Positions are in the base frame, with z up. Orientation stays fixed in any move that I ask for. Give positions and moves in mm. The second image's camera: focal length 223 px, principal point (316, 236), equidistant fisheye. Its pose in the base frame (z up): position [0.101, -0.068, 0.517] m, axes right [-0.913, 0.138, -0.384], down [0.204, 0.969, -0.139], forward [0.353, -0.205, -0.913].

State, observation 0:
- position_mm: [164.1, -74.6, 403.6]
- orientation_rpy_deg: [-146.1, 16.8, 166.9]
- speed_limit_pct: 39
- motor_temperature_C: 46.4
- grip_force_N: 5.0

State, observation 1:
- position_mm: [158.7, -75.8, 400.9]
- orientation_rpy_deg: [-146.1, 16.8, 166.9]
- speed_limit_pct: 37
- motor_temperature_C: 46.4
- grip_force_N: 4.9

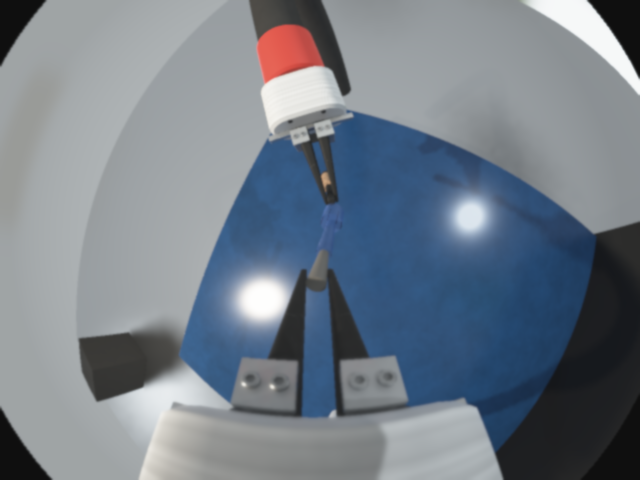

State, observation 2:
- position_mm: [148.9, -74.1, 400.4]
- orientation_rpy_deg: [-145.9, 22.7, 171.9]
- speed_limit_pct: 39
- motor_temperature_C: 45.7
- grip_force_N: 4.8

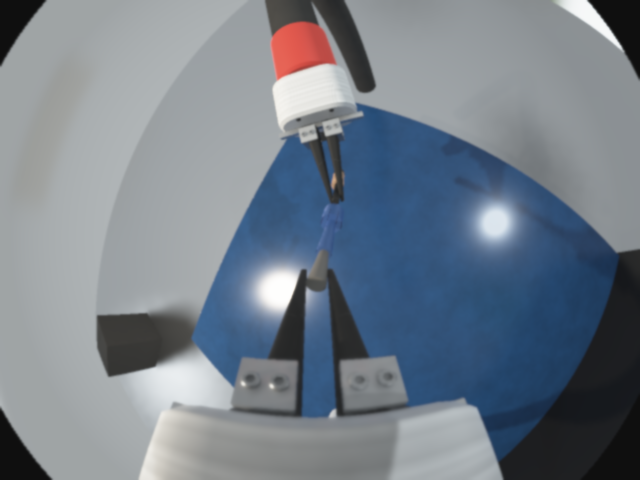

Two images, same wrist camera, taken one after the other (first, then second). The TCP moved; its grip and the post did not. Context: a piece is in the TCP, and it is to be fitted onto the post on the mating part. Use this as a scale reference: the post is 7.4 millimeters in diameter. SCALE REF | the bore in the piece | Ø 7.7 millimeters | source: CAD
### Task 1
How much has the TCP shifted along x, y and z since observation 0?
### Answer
[-15.2, 0.5, -3.2]

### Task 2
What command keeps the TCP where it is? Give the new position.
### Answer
[148.9, -74.1, 400.4]
